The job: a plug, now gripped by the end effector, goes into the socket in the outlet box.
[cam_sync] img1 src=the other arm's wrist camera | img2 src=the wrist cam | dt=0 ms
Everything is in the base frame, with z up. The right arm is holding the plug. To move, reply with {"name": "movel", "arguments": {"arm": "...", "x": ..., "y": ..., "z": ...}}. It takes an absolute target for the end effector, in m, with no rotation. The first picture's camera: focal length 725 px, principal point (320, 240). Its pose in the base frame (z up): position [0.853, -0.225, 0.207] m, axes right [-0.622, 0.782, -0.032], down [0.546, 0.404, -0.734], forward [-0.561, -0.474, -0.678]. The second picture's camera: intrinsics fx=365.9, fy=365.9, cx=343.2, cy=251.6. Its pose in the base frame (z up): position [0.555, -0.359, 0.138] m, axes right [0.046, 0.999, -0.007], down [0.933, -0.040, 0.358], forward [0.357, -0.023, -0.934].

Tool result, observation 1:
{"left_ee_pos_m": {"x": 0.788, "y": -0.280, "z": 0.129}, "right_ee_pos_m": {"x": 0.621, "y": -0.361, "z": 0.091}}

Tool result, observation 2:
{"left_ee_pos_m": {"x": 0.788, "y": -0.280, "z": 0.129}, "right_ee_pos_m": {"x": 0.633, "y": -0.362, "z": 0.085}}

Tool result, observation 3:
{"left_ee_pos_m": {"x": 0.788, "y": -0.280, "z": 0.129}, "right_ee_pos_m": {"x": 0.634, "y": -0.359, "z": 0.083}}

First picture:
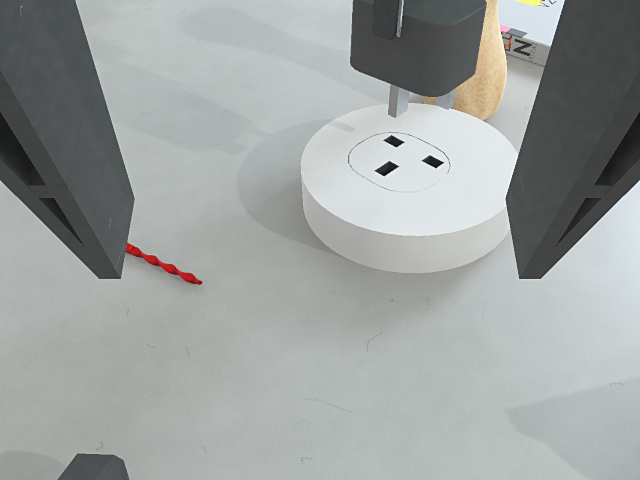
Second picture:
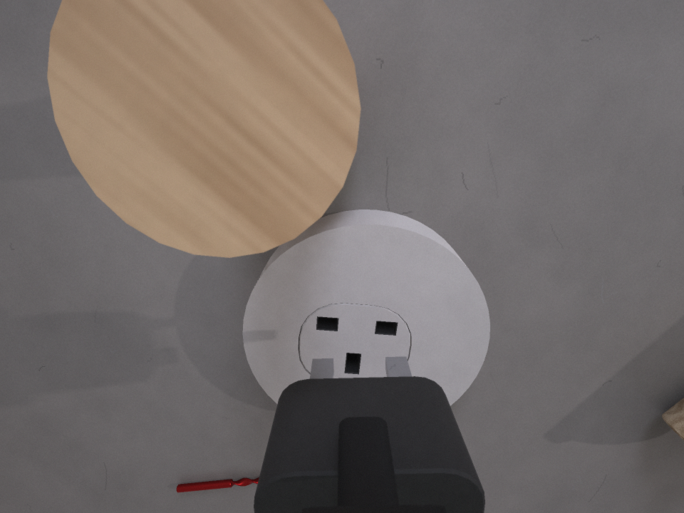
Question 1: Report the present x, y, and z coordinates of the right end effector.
{"x": 0.634, "y": -0.359, "z": 0.083}
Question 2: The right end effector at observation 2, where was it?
{"x": 0.633, "y": -0.362, "z": 0.085}
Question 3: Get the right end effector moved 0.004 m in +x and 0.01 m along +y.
{"name": "movel", "arguments": {"arm": "right", "x": 0.638, "y": -0.349, "z": 0.083}}
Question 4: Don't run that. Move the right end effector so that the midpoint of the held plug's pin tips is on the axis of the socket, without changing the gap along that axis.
{"name": "movel", "arguments": {"arm": "right", "x": 0.637, "y": -0.360, "z": 0.083}}
